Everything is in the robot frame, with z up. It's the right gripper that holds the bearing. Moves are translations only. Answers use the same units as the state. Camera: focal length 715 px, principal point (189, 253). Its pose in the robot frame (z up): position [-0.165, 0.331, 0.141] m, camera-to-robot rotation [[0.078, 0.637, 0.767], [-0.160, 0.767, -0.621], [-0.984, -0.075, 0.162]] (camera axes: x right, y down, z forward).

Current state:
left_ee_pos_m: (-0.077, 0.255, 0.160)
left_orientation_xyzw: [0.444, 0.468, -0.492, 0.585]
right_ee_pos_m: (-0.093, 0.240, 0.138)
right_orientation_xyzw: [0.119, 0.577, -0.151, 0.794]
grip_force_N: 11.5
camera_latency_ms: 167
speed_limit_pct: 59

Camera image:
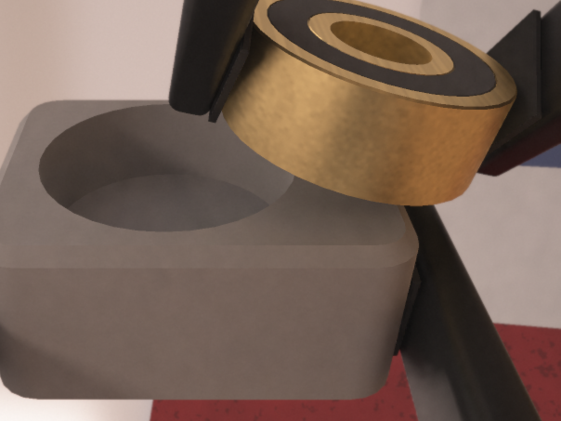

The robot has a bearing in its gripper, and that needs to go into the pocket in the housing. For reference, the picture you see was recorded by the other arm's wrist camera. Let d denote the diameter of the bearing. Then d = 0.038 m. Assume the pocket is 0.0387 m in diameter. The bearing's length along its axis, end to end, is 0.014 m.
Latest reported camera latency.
167 ms
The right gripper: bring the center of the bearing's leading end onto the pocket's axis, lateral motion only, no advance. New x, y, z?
(-0.095, 0.244, 0.164)
